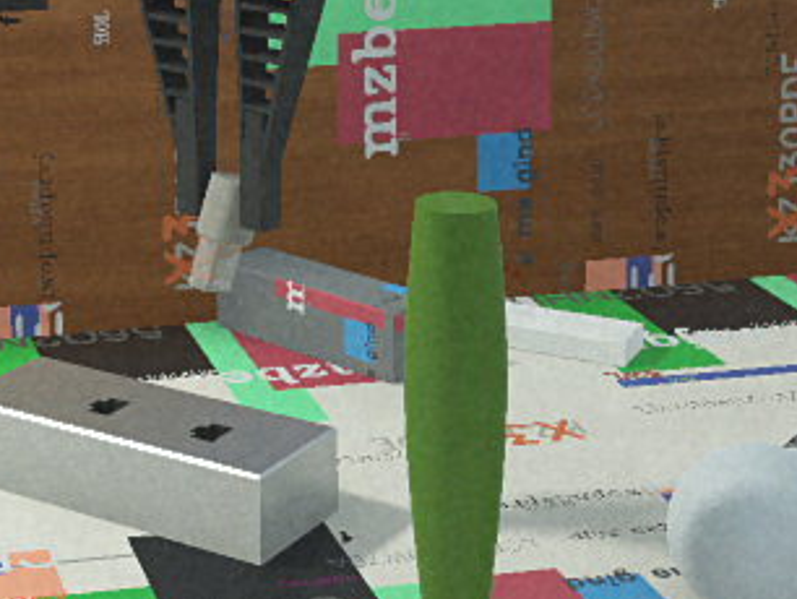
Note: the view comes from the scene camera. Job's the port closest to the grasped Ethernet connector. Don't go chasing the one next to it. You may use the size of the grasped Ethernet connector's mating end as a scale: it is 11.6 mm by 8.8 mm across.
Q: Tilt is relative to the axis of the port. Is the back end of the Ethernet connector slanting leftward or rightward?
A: It slants rightward.
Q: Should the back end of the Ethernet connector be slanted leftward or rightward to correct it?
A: It should be slanted leftward.
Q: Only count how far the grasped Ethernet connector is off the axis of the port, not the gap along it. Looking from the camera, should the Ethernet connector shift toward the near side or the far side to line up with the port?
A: Near side
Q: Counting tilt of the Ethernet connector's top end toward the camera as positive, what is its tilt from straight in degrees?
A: -6°
